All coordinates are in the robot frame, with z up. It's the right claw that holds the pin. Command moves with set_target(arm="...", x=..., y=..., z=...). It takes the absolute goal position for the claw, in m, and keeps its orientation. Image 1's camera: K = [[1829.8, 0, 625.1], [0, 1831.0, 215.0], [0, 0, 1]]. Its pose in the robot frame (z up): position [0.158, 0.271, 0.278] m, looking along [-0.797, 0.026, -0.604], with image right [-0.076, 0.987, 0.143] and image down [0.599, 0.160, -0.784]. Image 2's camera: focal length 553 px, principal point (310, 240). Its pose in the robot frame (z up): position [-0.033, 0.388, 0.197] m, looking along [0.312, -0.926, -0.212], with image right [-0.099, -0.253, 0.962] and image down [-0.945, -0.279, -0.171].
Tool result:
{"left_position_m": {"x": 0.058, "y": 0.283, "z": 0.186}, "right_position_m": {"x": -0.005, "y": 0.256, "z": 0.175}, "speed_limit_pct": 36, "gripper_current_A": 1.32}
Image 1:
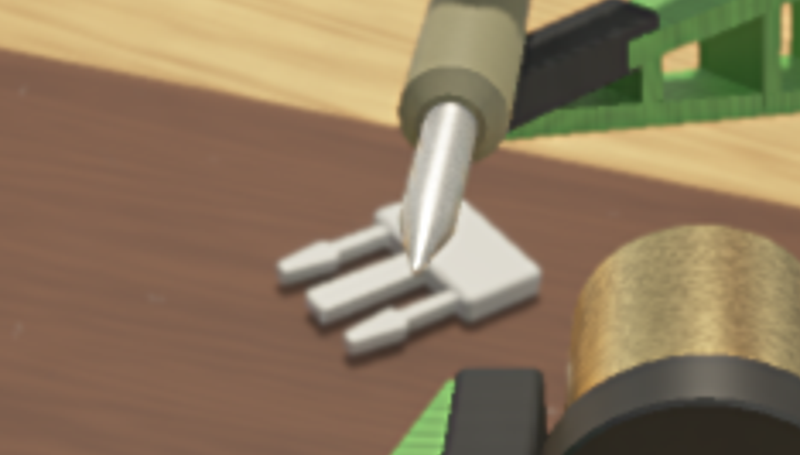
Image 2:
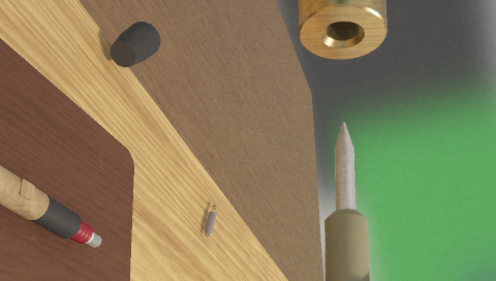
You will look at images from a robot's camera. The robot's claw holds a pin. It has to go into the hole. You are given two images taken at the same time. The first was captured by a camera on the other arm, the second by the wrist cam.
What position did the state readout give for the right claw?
{"x": -0.005, "y": 0.256, "z": 0.175}

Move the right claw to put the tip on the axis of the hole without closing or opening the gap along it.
set_target(arm="right", x=-0.006, y=0.279, z=0.180)

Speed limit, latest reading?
36%

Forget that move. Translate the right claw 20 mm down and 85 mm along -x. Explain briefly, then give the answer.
Now at {"x": -0.005, "y": 0.256, "z": 0.175}
Move by {"x": -0.085, "y": 0.000, "z": -0.020}
x: -0.005 - 0.085 = -0.090
y: 0.256 + 0.000 = 0.256
z: 0.175 - 0.020 = 0.155
So: set_target(arm="right", x=-0.090, y=0.256, z=0.155)
